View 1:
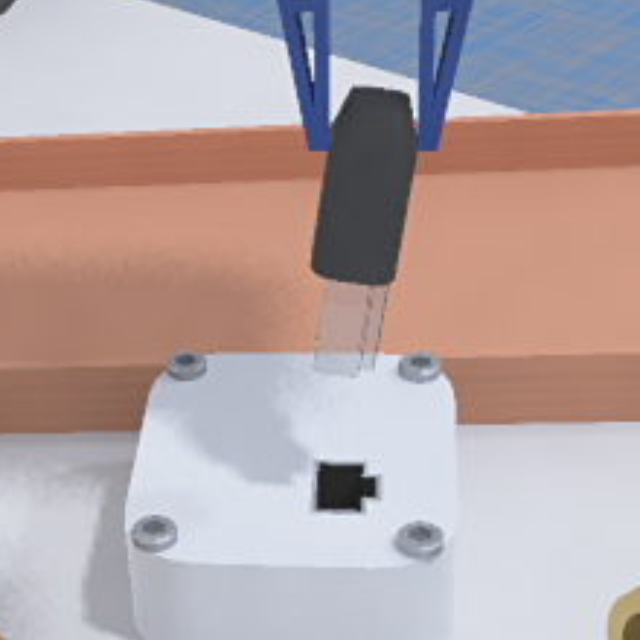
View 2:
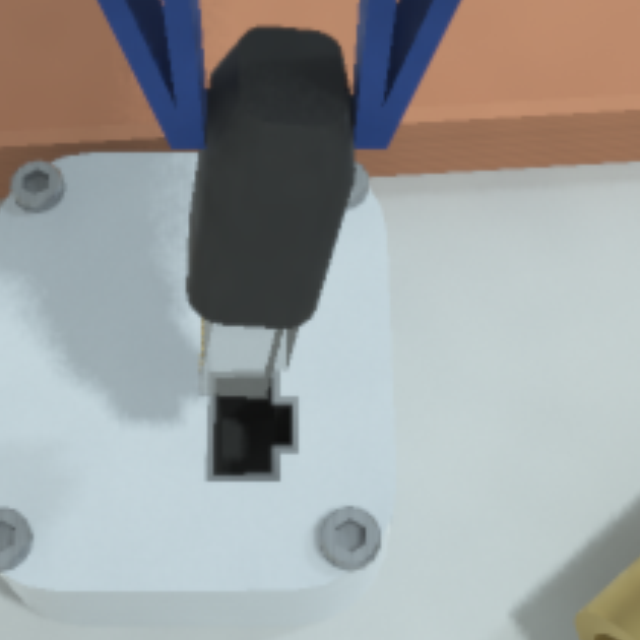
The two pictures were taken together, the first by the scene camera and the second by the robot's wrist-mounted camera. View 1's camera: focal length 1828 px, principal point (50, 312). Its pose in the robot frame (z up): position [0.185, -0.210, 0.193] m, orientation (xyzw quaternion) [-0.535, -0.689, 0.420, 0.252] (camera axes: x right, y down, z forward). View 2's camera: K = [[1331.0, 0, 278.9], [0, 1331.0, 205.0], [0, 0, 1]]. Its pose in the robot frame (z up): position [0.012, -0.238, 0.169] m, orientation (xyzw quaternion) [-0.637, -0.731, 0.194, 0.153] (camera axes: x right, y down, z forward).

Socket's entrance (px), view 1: (339, 487)
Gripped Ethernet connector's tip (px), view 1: (336, 359)
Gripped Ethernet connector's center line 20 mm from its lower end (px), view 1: (357, 233)
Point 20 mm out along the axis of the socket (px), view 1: (336, 378)
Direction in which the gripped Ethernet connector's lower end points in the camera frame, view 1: [-0.09, 0.92, 0.39]
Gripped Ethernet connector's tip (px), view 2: (232, 347)
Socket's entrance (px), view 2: (243, 425)
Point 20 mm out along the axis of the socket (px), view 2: (234, 361)
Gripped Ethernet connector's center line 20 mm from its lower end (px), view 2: (258, 229)
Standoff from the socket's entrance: 0.0233 m
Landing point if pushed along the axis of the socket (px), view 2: (243, 423)
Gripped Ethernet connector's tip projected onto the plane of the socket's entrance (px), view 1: (339, 486)
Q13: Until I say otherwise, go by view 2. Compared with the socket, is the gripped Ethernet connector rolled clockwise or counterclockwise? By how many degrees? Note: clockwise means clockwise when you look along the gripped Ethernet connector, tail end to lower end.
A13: 0°
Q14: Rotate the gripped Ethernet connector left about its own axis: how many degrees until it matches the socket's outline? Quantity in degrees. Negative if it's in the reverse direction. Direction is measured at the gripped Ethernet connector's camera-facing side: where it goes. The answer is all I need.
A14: 0
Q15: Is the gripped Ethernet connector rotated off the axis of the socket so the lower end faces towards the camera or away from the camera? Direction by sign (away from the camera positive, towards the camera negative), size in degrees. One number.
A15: -9
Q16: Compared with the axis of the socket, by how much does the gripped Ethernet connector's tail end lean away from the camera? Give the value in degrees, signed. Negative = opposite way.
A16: 9
